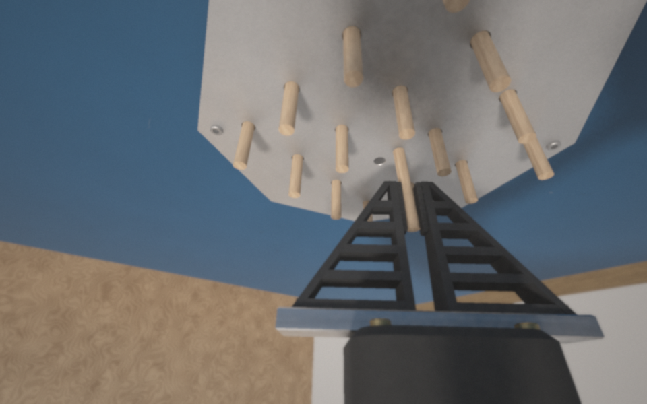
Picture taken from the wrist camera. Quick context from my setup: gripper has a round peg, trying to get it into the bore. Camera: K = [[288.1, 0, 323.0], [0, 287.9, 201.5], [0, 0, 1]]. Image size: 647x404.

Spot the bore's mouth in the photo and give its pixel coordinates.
(379, 161)
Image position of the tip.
(398, 151)
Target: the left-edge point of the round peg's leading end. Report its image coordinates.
(392, 152)
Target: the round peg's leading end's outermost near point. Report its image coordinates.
(398, 147)
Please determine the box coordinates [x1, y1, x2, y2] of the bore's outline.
[373, 157, 385, 164]
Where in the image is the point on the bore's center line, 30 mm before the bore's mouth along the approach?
(385, 222)
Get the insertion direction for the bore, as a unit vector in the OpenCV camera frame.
[0.03, -0.86, 0.52]
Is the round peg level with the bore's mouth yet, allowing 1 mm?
yes
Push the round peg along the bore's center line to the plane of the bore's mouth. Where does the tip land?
(398, 150)
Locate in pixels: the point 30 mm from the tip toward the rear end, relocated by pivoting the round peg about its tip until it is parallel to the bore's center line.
(407, 215)
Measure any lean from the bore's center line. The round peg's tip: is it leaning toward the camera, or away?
toward
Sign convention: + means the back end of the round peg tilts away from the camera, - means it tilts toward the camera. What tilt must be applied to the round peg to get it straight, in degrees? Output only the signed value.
-3
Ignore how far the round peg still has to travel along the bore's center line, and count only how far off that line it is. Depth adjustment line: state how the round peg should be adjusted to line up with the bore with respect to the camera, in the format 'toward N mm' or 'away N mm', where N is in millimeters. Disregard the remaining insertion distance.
away 5.0 mm
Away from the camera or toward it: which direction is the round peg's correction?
Away from the camera.
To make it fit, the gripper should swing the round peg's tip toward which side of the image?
Right
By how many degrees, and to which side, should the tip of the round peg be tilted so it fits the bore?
2° to the right
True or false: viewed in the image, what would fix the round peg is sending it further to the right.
False
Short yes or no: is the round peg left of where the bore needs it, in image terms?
No
